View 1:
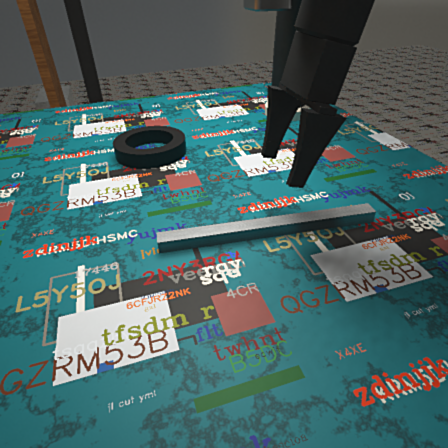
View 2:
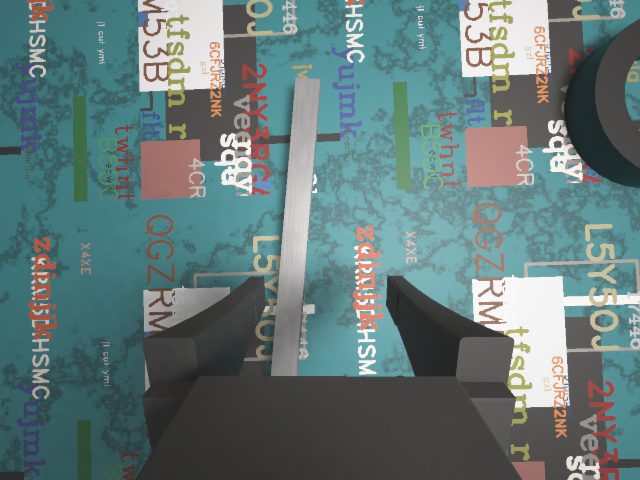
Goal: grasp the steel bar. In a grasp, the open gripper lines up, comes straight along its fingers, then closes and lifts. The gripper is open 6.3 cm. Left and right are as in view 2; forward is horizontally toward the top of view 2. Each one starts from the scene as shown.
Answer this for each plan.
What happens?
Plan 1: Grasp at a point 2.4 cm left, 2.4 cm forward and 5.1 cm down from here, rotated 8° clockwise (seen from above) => It's held firmly, and lifts cleanly.
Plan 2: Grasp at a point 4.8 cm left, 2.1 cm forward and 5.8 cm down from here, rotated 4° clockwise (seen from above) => A finger hits the steel bar on the way in.
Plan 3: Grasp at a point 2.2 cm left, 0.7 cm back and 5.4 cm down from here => It's held firmly, and lifts cleanly.
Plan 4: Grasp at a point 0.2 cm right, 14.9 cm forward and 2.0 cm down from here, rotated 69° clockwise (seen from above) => The fingers miss it, and close on air.
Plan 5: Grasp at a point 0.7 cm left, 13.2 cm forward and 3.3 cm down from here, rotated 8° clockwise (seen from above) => The fingers miss it, and close on air.
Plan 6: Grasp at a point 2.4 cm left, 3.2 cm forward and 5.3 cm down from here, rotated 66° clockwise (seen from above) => A finger hits the steel bar on the way in.
